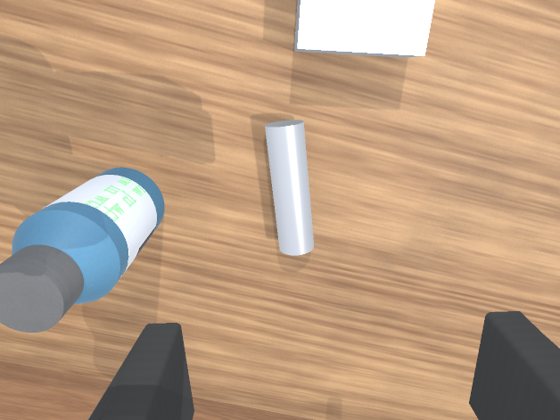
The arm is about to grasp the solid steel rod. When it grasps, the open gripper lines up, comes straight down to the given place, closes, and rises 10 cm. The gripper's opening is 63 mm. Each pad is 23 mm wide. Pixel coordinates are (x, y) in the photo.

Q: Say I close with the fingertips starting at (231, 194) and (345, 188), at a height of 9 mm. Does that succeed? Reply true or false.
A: true
